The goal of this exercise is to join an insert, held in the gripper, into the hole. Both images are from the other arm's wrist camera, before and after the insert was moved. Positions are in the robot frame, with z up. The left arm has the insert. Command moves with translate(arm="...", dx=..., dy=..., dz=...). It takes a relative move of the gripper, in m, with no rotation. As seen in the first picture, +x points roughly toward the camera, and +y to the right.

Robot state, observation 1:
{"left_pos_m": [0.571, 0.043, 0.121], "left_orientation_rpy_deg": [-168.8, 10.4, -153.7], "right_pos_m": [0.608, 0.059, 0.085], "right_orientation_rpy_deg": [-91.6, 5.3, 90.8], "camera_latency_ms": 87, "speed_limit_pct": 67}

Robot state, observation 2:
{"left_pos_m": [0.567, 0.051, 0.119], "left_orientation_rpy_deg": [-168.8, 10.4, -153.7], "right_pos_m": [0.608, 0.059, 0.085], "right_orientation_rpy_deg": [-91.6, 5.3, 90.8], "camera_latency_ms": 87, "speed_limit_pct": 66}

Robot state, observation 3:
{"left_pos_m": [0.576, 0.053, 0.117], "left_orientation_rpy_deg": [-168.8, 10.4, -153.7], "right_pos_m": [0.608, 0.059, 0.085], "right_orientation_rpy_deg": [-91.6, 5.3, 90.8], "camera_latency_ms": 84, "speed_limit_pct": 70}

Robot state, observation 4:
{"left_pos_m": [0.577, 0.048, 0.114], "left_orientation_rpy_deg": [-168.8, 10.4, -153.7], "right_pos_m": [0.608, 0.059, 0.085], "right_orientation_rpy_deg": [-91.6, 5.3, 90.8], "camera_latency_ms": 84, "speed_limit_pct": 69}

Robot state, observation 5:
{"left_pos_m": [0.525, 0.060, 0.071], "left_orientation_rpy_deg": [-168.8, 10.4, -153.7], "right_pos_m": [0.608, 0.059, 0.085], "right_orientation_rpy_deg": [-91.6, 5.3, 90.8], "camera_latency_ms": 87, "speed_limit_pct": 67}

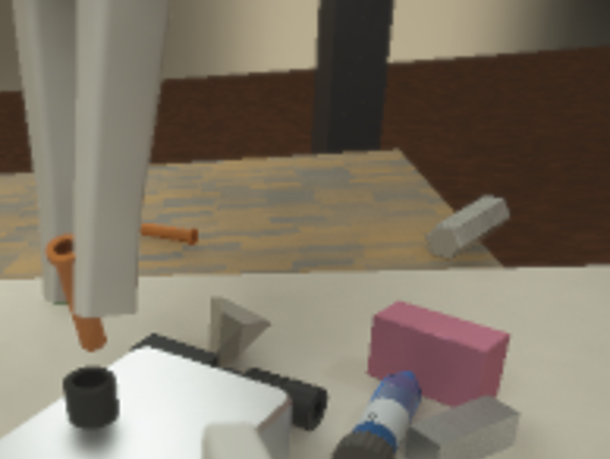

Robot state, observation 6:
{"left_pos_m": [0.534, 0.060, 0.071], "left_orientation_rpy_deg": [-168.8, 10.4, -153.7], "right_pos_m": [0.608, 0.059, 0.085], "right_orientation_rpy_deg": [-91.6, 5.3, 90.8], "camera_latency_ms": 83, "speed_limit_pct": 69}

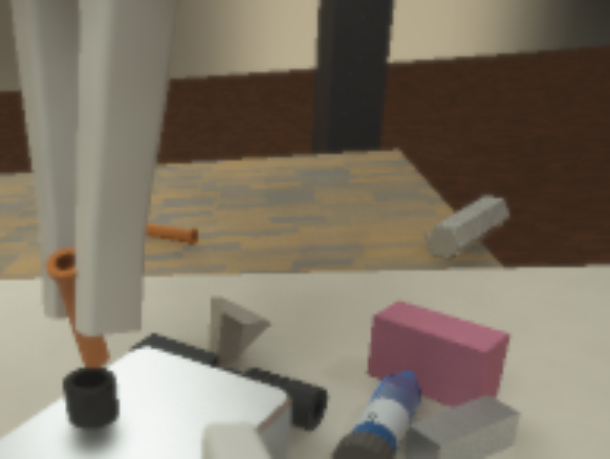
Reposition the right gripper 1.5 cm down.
translate(arm="right", dx=0.000, dy=0.000, dz=-0.015)

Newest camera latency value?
83 ms
